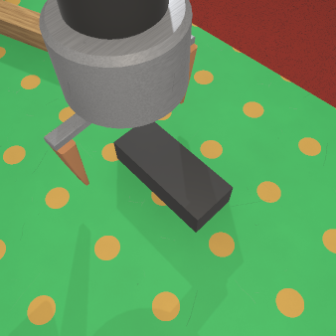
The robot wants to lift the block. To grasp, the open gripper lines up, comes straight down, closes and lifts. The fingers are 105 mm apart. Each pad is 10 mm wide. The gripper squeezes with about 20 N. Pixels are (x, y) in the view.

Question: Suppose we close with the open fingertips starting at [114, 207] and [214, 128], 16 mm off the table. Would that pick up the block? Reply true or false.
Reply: true
